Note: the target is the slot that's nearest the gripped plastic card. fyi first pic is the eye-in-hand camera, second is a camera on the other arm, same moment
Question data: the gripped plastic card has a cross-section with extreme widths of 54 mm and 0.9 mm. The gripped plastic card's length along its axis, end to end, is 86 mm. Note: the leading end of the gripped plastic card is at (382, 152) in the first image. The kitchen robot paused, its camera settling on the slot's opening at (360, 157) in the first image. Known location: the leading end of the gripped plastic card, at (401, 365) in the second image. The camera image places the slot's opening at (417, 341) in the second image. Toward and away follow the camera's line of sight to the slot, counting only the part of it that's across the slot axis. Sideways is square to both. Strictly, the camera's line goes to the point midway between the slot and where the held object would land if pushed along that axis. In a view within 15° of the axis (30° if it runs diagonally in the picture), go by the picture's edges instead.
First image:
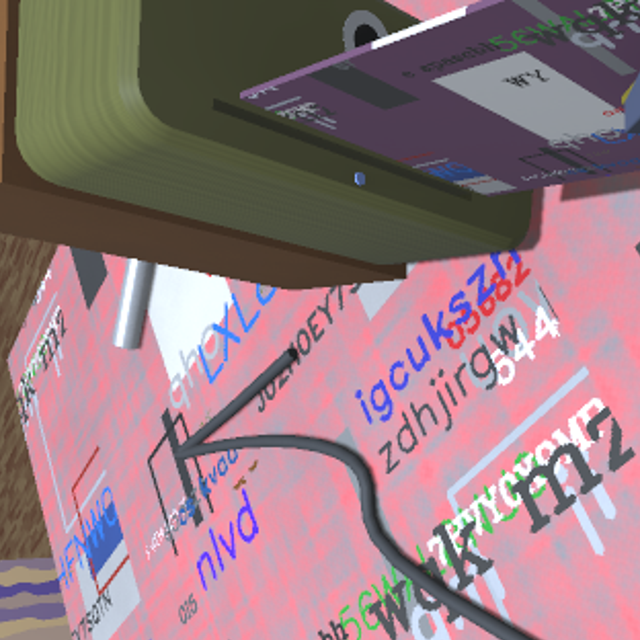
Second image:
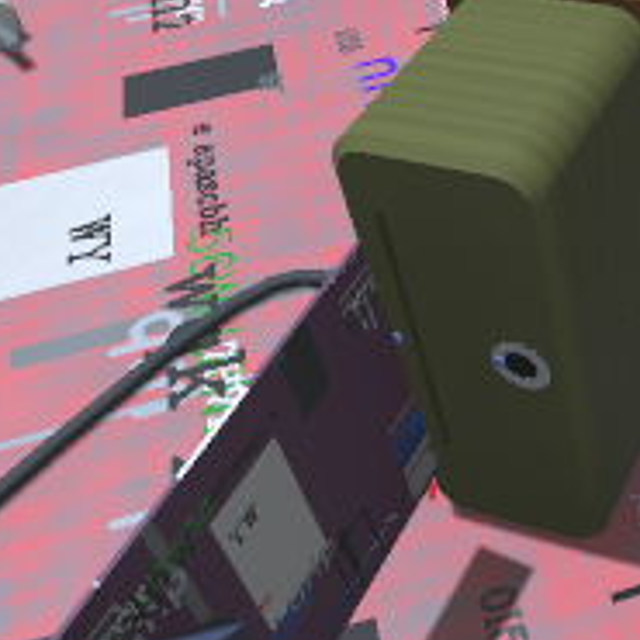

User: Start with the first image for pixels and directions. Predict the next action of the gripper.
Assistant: It's lined up and straight, so guide it straight in.
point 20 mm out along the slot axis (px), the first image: (443, 135)
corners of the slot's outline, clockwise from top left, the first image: (217, 99), (469, 192), (469, 200), (217, 111)
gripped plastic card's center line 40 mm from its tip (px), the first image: (584, 102)
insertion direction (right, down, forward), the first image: [-0.72, -0.10, 0.69]
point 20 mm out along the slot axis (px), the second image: (353, 433)
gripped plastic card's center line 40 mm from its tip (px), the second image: (261, 576)
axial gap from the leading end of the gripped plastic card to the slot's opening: 5 mm
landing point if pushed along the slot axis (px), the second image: (417, 343)
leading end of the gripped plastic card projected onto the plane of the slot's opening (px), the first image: (362, 157)

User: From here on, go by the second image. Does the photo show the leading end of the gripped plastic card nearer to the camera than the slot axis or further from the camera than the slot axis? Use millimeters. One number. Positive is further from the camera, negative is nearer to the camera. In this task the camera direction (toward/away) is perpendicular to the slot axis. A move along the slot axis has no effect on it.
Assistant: 0

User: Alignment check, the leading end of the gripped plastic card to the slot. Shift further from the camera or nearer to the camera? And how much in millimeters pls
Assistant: 0 mm

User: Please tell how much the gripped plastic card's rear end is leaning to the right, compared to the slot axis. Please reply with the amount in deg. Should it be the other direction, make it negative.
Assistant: 1
